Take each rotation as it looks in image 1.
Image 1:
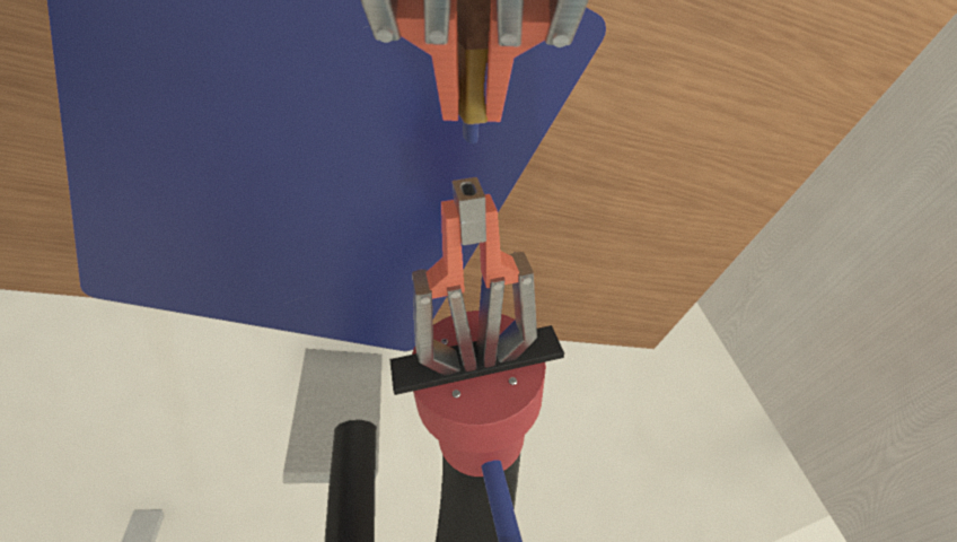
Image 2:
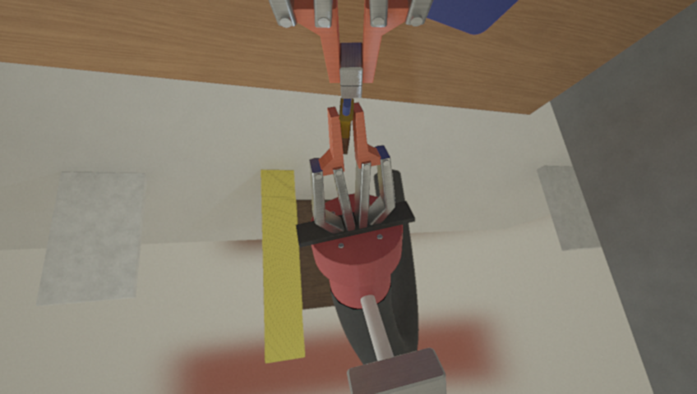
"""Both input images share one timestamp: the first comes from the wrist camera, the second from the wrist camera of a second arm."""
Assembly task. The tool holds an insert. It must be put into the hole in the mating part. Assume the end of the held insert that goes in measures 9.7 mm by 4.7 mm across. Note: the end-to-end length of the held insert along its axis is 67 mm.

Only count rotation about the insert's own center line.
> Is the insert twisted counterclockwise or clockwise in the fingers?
Counterclockwise
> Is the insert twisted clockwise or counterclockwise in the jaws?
Counterclockwise
